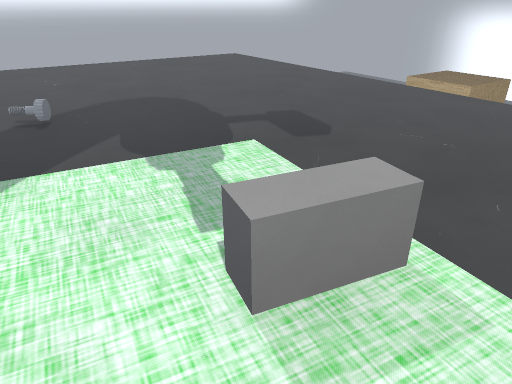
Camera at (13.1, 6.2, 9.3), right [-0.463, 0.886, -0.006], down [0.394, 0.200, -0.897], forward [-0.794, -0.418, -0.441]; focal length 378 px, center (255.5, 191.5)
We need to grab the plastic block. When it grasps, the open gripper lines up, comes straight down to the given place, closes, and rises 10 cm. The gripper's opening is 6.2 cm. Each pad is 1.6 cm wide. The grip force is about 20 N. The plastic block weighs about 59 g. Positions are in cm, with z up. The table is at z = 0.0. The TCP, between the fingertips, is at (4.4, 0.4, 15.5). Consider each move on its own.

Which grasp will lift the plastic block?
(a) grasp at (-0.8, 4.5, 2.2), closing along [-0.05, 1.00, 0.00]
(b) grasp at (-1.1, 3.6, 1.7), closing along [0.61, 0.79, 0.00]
(b)
